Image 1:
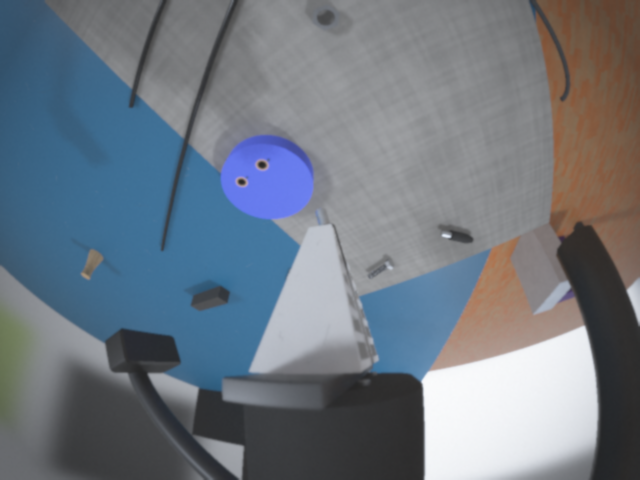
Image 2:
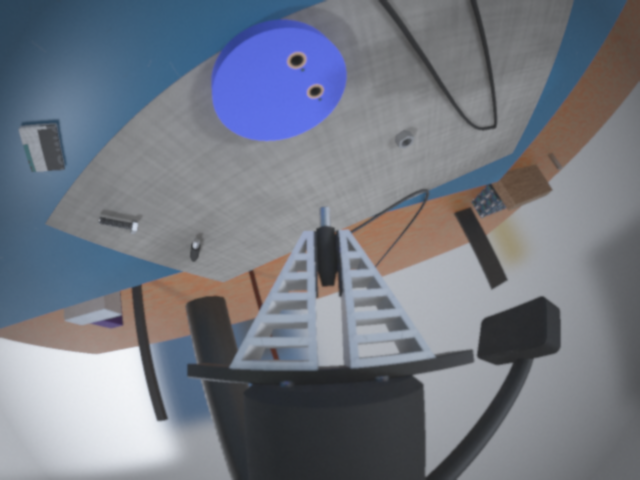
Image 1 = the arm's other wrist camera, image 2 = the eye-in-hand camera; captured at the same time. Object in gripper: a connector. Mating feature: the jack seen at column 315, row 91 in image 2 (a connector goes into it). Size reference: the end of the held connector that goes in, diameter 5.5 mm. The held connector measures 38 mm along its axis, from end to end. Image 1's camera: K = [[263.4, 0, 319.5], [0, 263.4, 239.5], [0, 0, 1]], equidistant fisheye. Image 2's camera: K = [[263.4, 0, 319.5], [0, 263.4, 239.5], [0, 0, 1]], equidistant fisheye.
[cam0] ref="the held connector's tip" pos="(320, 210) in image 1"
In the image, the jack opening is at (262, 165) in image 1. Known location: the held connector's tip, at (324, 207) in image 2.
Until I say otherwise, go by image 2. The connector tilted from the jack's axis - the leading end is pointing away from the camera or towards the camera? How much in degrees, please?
5° towards
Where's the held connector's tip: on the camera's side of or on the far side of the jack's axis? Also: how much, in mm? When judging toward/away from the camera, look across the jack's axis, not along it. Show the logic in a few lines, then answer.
Image 2: leading end at (324, 207), jack at (315, 91)
Image 1: leading end at (320, 210), jack at (262, 165)
Let g be the gap along the axis, d the offset away from image 2's camera, and s the offset to the right in image 2
s ≈ -20.1 mm
In image 2 it looks 49.4 mm out along the axis: 0.62 g + 0.78 d + 0.1 s = 49.4
In image 1 it looks 11.8 mm out along the axis: 0.57 g - 0.69 d - 0.45 s = 11.8
Solving: g = 43.1 mm, d = 31.6 mm
So: 31.6 mm to the far side
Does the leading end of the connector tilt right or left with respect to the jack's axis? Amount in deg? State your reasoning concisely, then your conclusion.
Leading end at (324, 207)
30 mm back along its center line: (327, 268)
If it were straight, that would be at (346, 262)
The difference has a component of 21.0 px left
At about 2.19 px/mm, that's 21.0 / 2.19 = 9.6 mm
Its rear end leans asin(9.6 / 30) = 19° that way, so its leading end points right
So: 19° right
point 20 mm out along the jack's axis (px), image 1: (255, 183)
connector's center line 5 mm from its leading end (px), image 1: (322, 218)
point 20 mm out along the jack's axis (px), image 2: (329, 115)
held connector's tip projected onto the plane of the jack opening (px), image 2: (299, 146)
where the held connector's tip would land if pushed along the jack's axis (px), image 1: (321, 163)
